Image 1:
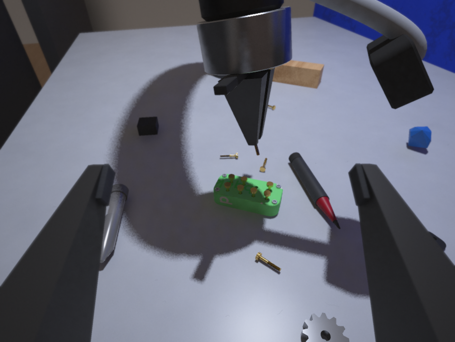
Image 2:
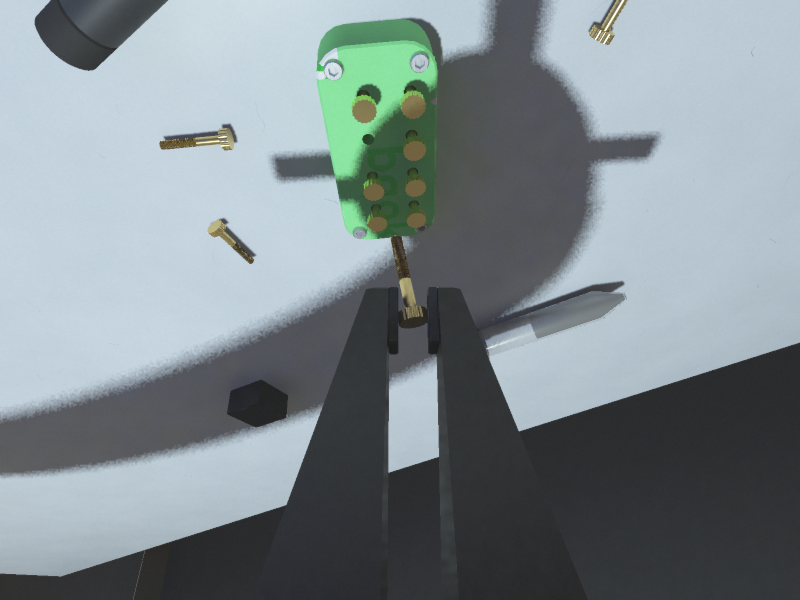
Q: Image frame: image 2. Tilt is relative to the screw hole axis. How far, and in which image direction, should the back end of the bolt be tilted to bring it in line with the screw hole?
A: 5° to the left
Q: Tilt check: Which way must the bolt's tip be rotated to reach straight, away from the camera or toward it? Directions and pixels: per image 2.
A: The tip must be rotated 14° away from the camera.
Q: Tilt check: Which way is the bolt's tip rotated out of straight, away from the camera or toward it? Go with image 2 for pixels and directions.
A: The tip is rotated 14° toward the camera.
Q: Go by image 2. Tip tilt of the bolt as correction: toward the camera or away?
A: As correction, the tip should be tilted 14° away from the camera.
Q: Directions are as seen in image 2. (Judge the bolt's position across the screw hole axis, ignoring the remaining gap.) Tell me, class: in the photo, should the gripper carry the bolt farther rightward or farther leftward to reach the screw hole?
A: It should carry it farther leftward.
